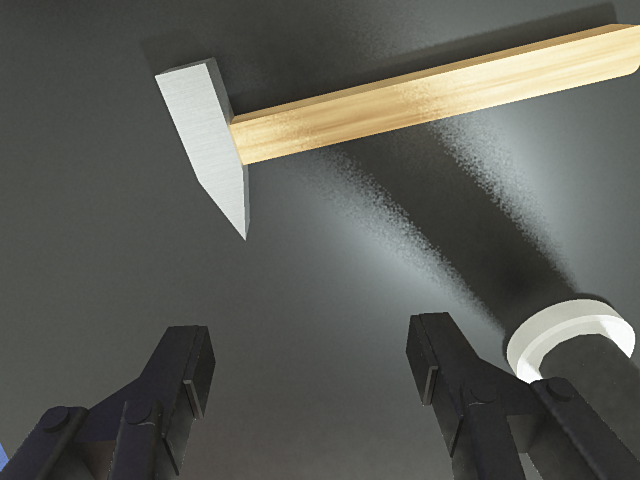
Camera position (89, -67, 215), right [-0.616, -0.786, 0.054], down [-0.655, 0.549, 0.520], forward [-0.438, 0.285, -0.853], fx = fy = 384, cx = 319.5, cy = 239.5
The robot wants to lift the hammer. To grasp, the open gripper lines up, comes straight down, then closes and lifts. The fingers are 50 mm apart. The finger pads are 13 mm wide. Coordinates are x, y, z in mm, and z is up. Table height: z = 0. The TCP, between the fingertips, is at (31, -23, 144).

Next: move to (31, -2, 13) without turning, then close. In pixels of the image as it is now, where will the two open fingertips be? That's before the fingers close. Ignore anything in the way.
(227, 185) and (316, 182)

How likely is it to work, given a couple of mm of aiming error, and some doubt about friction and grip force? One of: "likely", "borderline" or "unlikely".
unlikely
